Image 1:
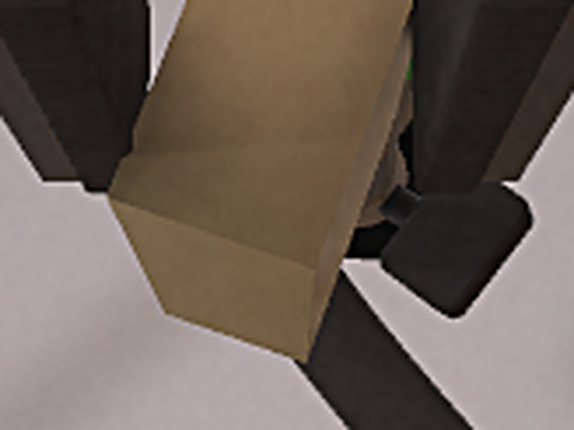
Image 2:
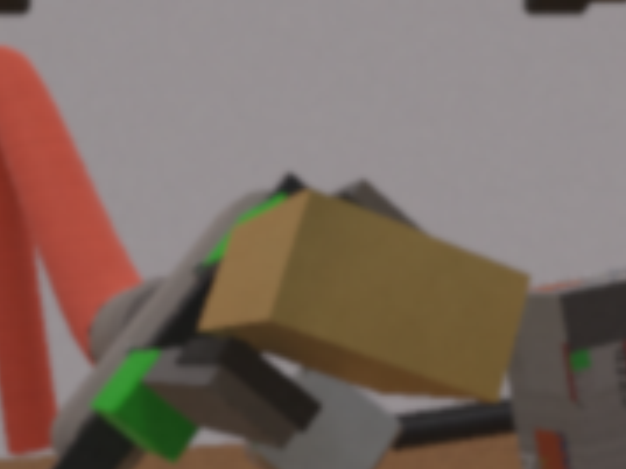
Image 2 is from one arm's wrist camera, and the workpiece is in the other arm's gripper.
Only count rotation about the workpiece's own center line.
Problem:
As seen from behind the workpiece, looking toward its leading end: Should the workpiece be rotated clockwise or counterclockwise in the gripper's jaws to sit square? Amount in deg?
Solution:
20° counterclockwise

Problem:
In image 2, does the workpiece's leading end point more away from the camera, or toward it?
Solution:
Toward

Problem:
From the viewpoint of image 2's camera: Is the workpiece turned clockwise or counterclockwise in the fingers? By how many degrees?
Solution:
20° counterclockwise
